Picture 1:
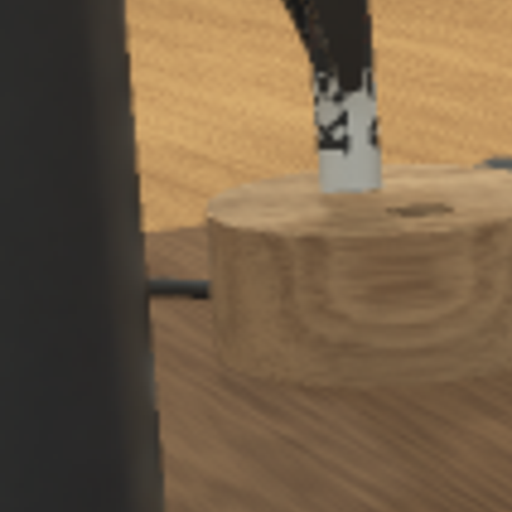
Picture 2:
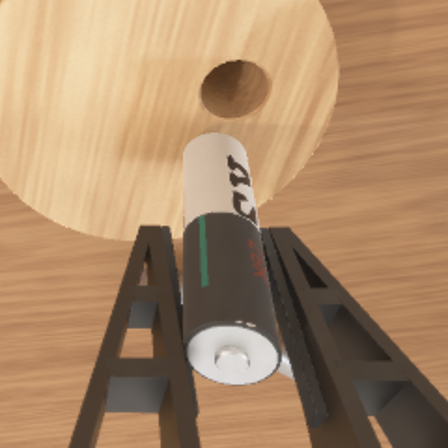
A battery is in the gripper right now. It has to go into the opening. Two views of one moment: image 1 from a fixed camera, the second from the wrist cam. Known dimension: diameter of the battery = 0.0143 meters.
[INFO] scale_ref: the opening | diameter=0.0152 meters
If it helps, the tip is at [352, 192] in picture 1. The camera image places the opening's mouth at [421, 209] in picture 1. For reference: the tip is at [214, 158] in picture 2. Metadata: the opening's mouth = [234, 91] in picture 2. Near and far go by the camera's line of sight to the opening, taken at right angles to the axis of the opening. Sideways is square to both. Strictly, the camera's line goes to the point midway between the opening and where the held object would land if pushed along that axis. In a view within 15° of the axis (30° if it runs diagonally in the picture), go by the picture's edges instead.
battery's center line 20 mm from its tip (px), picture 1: [345, 101]
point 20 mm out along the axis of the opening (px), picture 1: [417, 120]
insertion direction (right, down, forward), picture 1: [0.04, 0.92, 0.38]
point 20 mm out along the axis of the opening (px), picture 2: [262, 143]
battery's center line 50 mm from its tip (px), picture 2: [231, 356]
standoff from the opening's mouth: 4.5 mm
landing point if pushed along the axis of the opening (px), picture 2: [209, 146]
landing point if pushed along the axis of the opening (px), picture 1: [353, 212]
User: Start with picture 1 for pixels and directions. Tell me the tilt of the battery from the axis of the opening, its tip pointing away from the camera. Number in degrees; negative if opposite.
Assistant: -10
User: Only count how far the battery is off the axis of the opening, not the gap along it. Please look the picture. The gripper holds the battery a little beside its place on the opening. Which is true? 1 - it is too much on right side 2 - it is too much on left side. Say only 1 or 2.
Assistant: 2
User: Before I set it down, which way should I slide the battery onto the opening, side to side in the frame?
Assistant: Right
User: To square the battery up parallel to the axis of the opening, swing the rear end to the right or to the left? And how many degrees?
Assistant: right, 2 deg
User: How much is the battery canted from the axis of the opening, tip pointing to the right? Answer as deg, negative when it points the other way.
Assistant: 2
